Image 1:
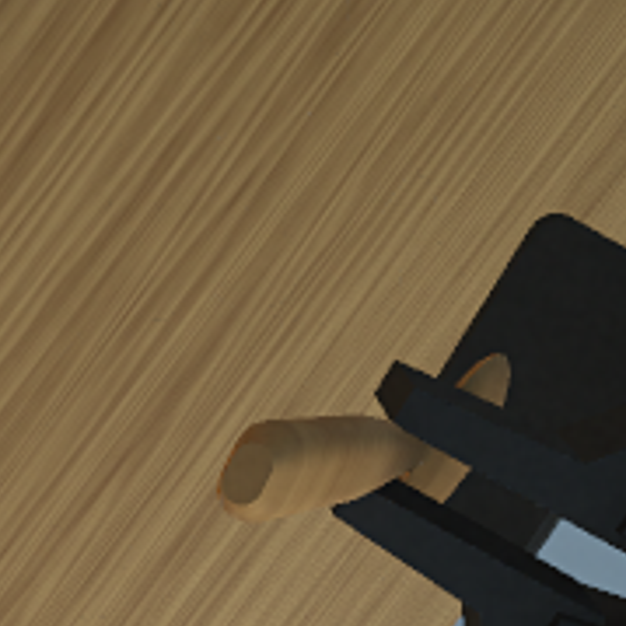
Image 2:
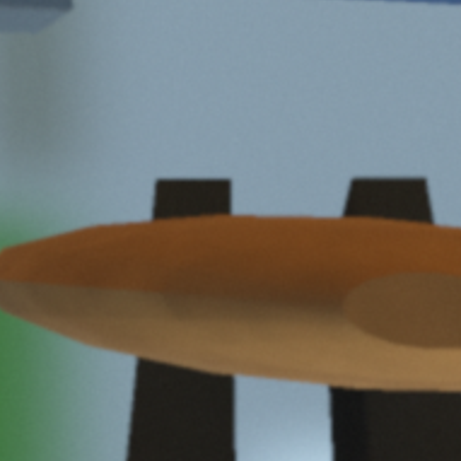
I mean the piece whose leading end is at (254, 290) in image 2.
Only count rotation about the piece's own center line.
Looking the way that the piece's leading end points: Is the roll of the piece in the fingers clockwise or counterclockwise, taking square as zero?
Clockwise
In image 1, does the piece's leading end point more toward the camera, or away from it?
Toward
